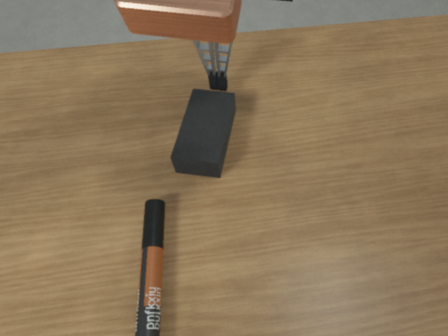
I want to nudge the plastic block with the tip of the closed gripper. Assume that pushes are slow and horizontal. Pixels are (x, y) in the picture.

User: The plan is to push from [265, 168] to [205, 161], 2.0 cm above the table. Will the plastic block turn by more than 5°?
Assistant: Yes.
